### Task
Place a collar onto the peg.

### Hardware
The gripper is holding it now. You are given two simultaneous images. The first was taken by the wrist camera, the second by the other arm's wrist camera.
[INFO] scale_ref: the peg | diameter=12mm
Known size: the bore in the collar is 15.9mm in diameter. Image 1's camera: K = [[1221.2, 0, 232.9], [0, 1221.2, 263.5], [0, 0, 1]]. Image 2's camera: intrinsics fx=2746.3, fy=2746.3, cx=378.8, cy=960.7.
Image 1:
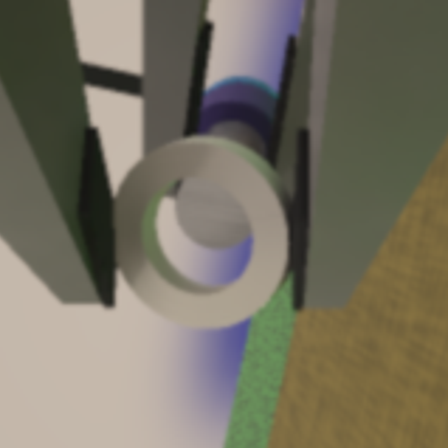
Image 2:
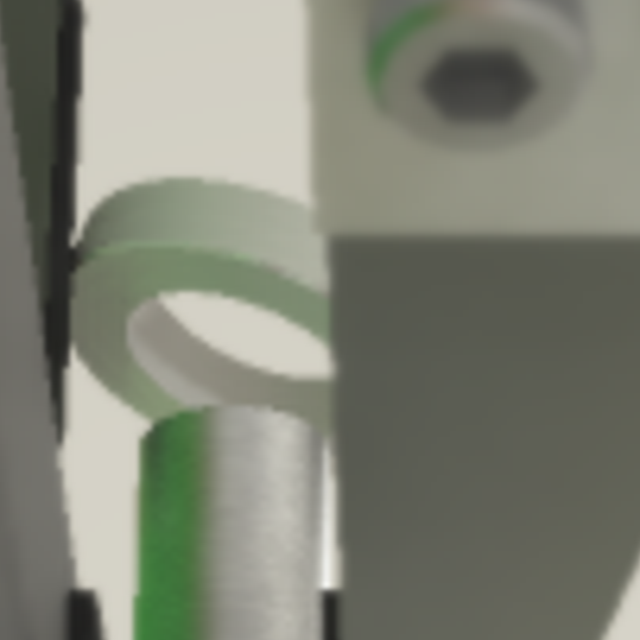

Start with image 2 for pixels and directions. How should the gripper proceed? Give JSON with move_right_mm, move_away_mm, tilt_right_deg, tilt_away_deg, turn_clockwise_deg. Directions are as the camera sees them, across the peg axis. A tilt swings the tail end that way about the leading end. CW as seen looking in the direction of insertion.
{"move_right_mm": -0.4, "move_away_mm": -1.5, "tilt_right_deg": -18, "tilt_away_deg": -1, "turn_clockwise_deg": 0}
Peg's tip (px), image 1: [217, 208]
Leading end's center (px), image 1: [210, 229]
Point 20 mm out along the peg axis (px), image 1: [207, 242]
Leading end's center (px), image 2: [242, 368]
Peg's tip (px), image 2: [234, 451]
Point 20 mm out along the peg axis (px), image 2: [238, 175]
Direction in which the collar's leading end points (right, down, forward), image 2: [-0.30, 0.90, -0.32]
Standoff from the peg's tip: 7 mm
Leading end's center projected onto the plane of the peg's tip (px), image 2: [240, 462]
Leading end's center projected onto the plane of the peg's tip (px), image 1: [213, 218]

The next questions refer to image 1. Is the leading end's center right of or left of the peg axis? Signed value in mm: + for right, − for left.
-1

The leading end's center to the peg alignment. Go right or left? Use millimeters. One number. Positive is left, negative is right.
-1
